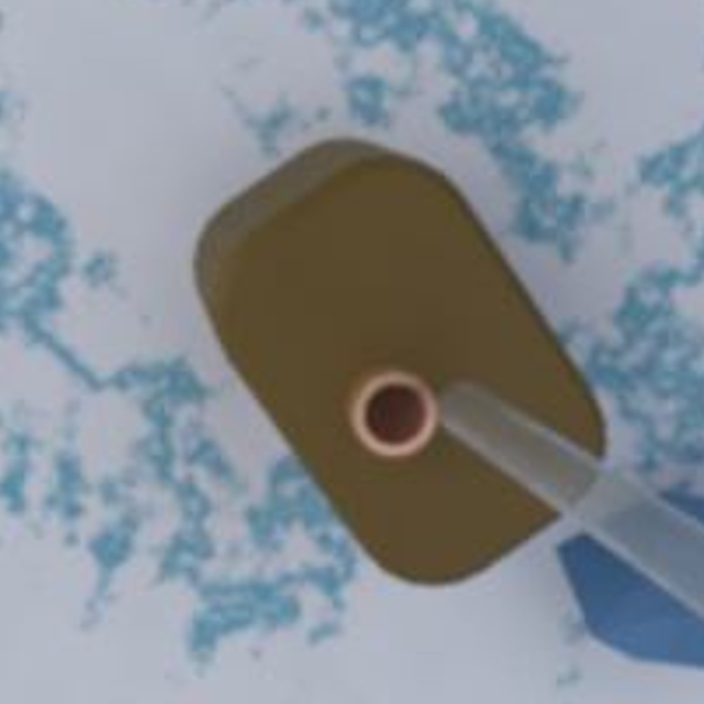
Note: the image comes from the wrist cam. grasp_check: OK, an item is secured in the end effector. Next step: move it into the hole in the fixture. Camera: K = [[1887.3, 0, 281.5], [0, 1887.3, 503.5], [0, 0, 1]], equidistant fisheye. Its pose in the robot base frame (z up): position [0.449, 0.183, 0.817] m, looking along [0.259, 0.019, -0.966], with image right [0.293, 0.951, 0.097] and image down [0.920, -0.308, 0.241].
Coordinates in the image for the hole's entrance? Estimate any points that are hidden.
(395, 414)
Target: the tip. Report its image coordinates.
(463, 408)
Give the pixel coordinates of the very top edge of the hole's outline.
(395, 383)
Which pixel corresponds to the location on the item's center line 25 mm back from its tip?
(530, 453)
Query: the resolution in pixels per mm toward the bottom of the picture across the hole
8.2
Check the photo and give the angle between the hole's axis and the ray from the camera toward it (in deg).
14
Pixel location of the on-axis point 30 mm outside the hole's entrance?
(439, 470)
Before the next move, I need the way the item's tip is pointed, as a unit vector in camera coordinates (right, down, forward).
[-0.19, -0.23, 0.95]
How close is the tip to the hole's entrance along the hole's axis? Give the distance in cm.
Hard to tell when looking along the axis: roughly 0.00 to 1.70 cm. A side view would help.
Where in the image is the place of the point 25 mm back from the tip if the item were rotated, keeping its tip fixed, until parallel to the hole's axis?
(509, 455)
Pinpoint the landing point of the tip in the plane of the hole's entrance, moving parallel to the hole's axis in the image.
(448, 393)
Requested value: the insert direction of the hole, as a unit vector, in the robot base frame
[0.00, 0.00, -1.00]
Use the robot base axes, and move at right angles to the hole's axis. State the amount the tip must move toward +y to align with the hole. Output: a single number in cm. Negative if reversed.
-0.69
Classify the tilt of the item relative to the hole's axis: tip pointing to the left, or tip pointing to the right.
left
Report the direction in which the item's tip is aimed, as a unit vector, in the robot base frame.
[-0.02, -0.09, -1.00]
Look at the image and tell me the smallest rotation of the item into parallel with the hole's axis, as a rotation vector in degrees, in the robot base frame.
[5, -1, 0]
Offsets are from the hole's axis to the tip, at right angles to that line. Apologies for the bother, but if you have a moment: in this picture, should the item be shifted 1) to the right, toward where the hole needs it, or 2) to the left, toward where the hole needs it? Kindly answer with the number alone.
2
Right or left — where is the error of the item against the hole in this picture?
Right
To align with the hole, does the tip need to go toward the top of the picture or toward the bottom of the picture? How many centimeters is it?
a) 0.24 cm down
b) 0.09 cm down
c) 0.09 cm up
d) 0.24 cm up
a
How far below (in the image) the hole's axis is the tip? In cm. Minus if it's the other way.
-0.24
